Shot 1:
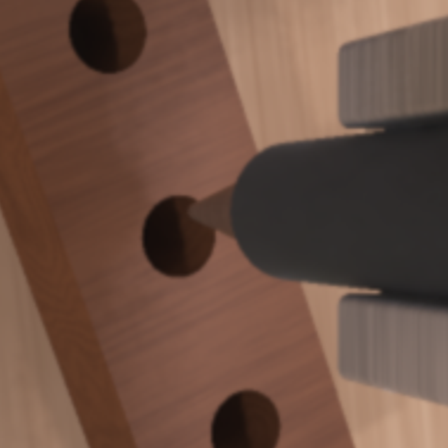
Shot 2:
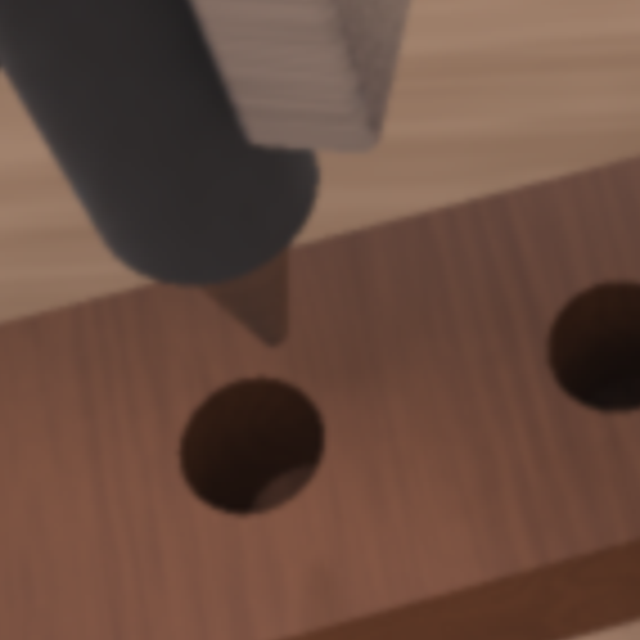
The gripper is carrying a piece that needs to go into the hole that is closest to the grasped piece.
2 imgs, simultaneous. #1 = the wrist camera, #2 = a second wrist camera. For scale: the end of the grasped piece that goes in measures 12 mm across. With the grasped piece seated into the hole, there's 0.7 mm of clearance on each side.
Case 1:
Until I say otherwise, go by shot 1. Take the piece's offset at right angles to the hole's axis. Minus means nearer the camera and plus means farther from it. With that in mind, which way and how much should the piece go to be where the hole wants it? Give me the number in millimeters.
+5 mm
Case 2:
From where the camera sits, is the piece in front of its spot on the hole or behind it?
in front
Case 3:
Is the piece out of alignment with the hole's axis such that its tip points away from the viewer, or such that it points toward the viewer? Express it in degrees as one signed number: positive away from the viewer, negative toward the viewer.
2
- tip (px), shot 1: [195, 211]
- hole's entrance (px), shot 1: [179, 236]
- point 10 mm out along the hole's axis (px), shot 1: [211, 239]
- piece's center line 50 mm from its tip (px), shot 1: [437, 211]
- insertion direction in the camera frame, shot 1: [-0.32, -0.03, 0.95]
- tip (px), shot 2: [273, 333]
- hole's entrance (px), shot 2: [252, 445]
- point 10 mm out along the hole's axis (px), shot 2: [223, 404]
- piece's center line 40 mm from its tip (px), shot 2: [152, 70]
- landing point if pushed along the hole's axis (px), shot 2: [311, 396]
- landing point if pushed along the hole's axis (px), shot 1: [150, 208]
